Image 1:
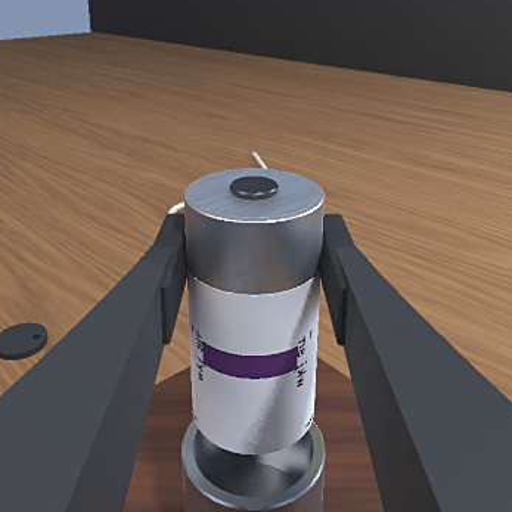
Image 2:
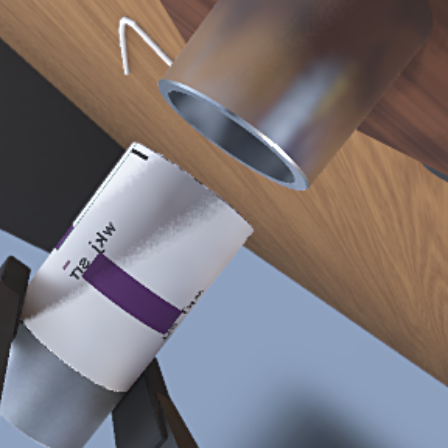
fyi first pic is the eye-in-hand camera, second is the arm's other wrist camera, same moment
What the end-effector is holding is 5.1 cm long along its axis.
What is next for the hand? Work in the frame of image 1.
It's lined up and straight, so push it straight in.
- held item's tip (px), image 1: [253, 406]
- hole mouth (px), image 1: [253, 443]
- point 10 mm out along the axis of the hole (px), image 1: [253, 407]
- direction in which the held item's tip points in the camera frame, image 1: [0.00, 0.95, 0.32]
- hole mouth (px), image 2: [229, 137]
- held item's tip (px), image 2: [193, 185]
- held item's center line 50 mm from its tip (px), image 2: [27, 402]
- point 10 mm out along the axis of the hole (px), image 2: [194, 184]
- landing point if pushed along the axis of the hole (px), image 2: [229, 137]
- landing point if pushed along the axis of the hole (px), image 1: [253, 443]
